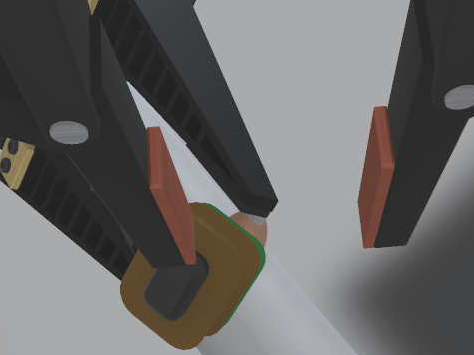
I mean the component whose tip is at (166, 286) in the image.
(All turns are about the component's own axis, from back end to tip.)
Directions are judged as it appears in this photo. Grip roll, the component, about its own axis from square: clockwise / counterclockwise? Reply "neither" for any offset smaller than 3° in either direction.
neither

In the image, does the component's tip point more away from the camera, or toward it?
toward
